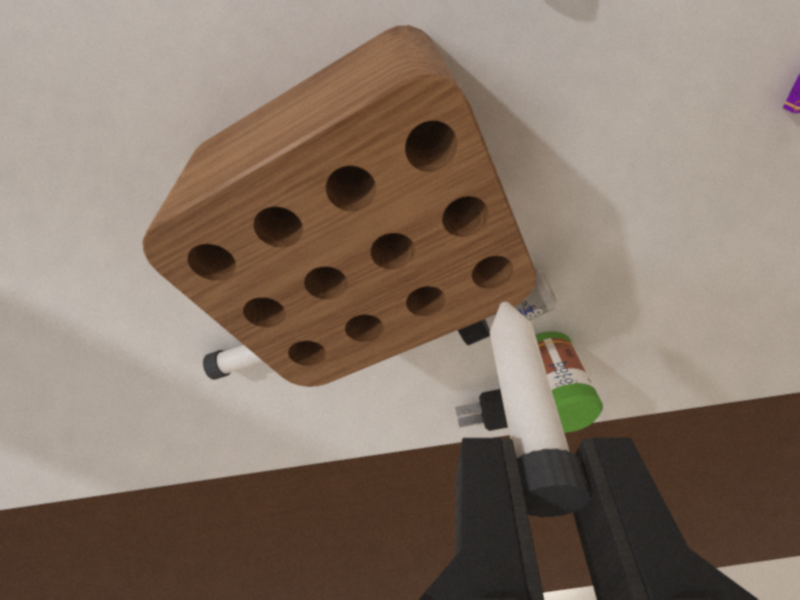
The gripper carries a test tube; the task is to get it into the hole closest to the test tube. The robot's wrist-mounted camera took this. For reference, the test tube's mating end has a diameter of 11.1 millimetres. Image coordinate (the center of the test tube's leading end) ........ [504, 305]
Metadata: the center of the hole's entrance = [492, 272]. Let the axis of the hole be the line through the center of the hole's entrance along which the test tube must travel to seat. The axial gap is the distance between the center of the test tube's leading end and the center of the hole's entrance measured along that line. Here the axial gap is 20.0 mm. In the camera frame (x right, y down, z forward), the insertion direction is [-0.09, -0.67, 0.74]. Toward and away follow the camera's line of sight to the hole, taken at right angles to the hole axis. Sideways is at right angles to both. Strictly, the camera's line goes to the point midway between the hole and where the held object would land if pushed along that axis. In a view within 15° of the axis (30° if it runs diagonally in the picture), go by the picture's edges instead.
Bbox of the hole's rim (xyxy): [471, 255, 513, 288]
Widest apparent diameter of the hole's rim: 43 px
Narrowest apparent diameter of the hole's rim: 31 px
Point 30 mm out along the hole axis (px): [518, 341]
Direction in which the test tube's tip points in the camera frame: [0.00, -0.67, 0.74]
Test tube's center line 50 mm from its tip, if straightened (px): [570, 475]
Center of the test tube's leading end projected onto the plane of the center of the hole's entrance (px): [488, 262]

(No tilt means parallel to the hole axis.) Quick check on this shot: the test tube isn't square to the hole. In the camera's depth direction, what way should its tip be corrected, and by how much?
Toward the camera, 2°

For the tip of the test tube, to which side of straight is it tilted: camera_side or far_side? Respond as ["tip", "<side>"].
["tip", "far_side"]

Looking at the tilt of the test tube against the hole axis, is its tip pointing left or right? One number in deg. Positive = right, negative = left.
+5

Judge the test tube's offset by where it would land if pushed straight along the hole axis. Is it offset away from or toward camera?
Toward

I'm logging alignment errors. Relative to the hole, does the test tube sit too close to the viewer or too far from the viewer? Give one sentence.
It sits too close to the viewer.
